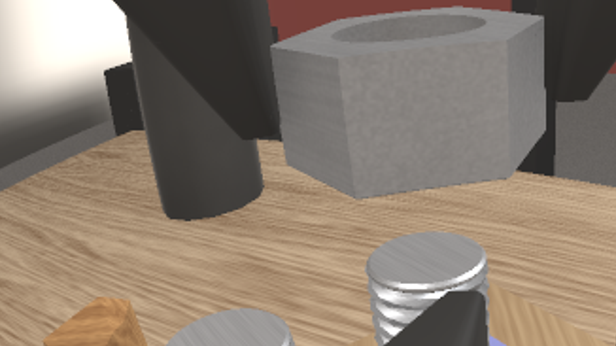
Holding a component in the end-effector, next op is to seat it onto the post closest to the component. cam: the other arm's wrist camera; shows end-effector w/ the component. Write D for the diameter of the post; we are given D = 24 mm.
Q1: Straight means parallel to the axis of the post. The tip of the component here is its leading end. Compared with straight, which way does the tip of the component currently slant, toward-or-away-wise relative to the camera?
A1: Away from the camera
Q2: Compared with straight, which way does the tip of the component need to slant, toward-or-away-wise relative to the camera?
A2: Toward the camera
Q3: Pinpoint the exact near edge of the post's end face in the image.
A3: (428, 283)
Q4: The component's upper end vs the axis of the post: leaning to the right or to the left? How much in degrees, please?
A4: left, 1°
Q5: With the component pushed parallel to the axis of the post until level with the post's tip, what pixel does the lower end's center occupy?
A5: (427, 269)
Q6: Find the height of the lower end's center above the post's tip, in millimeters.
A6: 23 mm
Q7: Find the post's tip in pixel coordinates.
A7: (425, 255)
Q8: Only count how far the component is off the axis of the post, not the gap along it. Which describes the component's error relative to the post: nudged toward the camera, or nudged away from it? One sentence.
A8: It's nudged toward the camera.
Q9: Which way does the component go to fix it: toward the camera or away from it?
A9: Away from the camera, 5 mm.
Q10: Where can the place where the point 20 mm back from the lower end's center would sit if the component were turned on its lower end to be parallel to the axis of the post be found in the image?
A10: (411, 28)
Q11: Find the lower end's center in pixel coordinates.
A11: (418, 146)
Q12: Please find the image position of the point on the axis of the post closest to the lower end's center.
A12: (417, 137)
